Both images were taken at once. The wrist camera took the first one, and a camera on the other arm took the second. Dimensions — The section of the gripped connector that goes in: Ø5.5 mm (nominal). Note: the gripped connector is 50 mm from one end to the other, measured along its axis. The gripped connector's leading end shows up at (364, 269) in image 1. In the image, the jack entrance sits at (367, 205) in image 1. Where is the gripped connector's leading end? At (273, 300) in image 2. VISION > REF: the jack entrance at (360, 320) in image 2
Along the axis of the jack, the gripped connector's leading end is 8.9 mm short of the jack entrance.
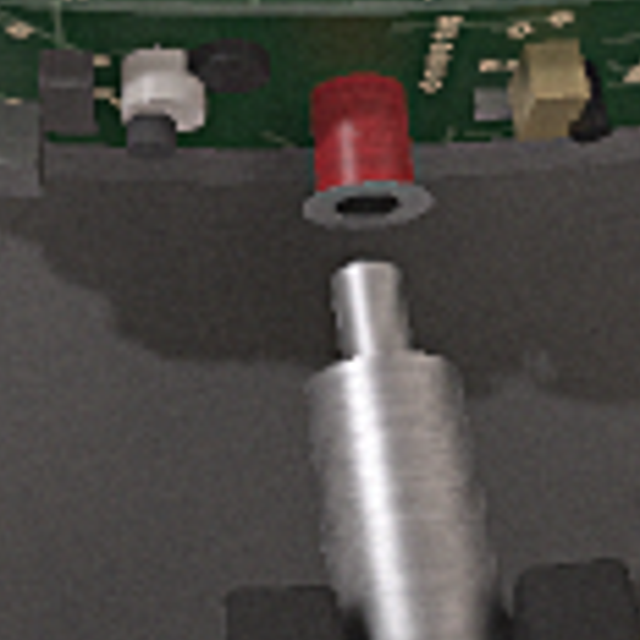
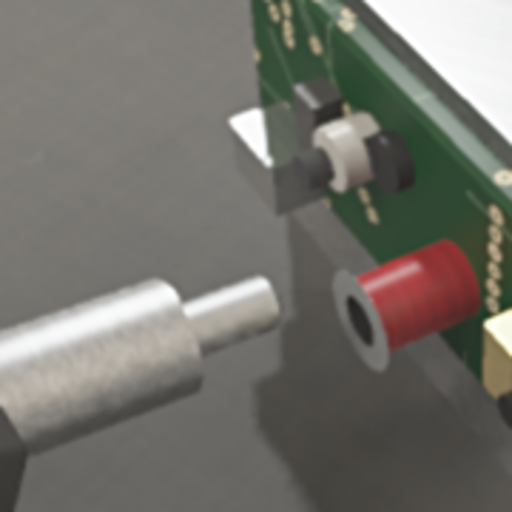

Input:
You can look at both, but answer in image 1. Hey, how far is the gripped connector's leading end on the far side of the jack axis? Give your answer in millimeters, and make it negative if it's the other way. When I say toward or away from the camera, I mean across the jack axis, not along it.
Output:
-6.6
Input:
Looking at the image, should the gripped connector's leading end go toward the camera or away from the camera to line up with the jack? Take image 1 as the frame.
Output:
away
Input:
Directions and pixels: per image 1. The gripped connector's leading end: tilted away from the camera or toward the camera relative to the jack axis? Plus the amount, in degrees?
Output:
away, 6°
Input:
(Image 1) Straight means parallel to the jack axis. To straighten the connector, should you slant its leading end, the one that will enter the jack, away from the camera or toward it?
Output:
toward
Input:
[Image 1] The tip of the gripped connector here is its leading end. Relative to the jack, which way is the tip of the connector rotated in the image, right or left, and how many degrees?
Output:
Left, 3 degrees
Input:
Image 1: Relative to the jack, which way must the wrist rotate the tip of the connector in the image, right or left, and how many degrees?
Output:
Right, 3 degrees
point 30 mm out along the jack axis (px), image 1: (397, 512)
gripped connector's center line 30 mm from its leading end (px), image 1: (415, 593)
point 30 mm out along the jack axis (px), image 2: (93, 438)
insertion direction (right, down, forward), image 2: [0.85, -0.39, 0.35]
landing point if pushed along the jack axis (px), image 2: (350, 267)
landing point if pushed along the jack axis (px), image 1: (356, 178)
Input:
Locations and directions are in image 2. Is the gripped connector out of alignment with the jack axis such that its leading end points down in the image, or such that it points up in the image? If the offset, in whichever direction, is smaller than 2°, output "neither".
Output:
down
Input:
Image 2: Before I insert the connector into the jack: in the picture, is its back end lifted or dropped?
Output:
Lifted
